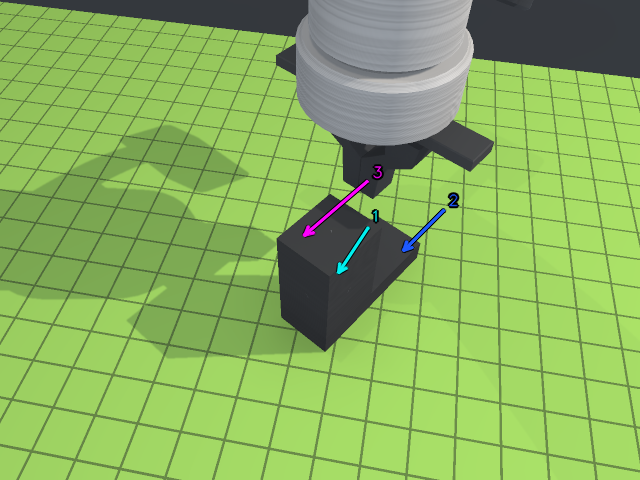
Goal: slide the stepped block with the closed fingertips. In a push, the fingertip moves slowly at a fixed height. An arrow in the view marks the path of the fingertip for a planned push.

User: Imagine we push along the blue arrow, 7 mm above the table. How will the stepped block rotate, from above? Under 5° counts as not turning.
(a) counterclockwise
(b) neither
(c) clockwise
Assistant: b
